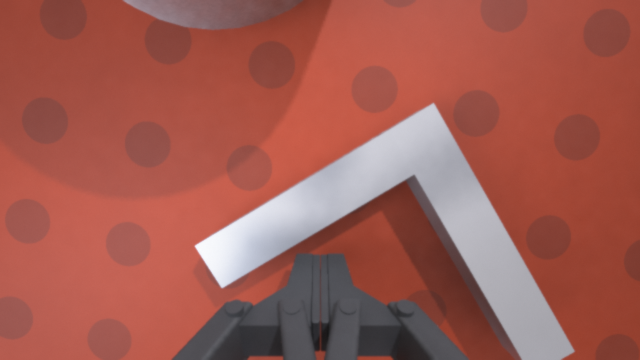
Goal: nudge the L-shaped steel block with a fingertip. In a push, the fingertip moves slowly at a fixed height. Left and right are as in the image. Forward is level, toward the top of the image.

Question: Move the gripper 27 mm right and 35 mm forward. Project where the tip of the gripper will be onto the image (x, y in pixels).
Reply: (398, 167)

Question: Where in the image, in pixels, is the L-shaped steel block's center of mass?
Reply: (399, 223)

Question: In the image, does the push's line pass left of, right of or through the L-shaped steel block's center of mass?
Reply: Left of it

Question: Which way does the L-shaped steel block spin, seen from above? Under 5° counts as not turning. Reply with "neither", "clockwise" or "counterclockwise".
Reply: clockwise

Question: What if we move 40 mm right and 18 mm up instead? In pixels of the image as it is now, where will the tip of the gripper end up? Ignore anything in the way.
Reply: (458, 288)
